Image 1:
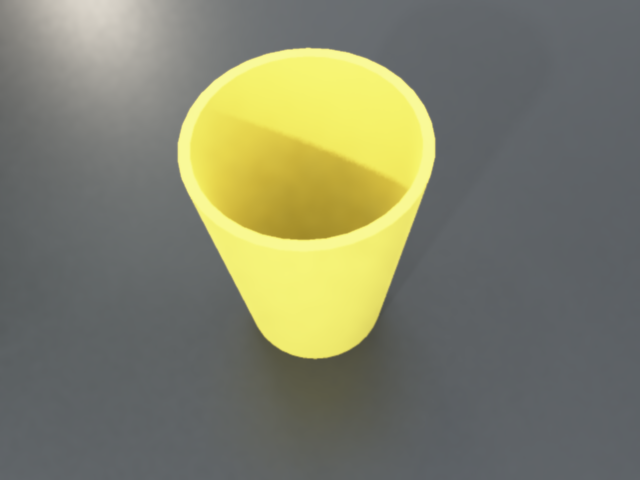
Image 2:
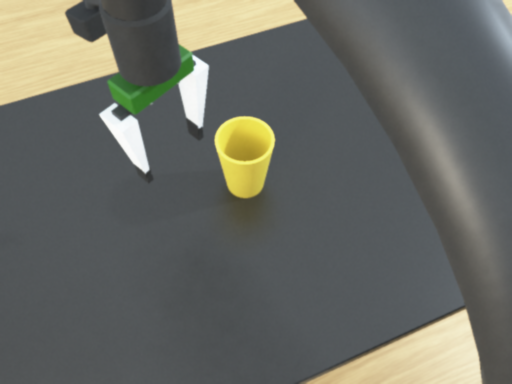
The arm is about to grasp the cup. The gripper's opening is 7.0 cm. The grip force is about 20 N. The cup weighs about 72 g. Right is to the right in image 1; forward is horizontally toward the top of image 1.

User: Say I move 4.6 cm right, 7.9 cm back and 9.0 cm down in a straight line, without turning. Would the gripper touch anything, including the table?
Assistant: Yes.
